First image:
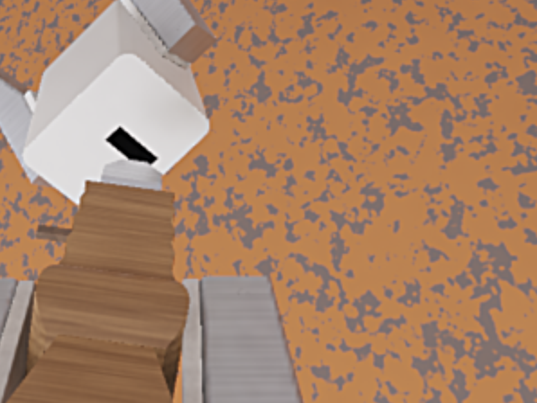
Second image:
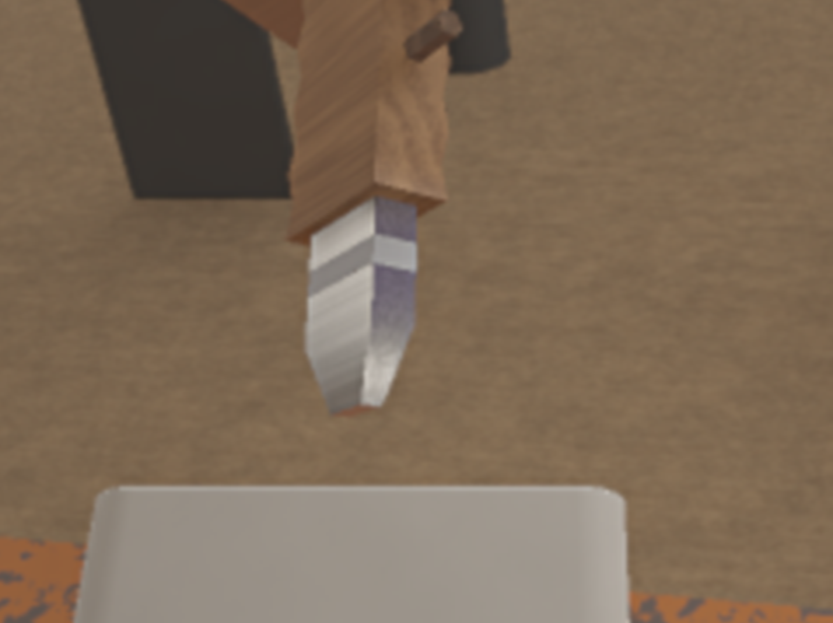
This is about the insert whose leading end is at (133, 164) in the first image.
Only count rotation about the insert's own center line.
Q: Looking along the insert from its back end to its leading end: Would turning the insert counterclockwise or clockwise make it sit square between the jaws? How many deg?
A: 10.1° counterclockwise
